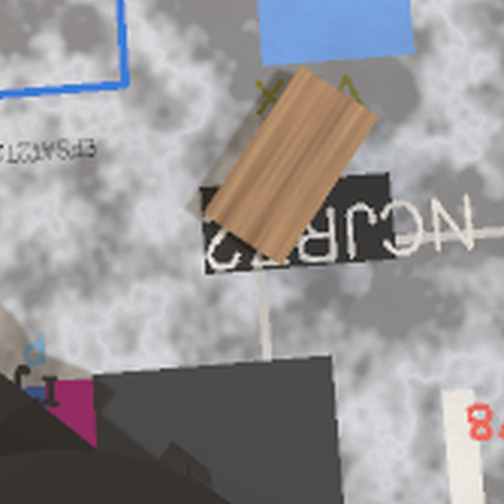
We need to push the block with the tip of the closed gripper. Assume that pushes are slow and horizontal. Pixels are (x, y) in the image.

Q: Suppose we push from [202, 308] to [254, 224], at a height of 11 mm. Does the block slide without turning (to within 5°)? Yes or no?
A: Yes
